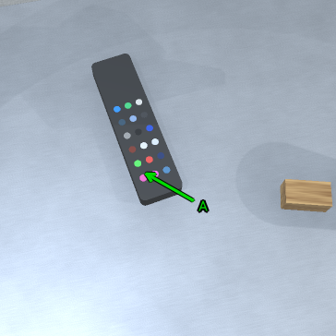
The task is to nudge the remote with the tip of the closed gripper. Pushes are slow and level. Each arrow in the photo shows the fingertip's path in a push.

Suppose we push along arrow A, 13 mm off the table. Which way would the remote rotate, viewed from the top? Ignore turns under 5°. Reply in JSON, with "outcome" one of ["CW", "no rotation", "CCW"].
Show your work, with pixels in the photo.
The push goes from [192, 200] to [146, 173].
In the photo, it goes mostly left.
The center of mass is at [134, 125].
The push's line passes below the center of mass.
Pushing left, below the center of mass, turns it clockwise.
Answer: {"outcome": "CW"}
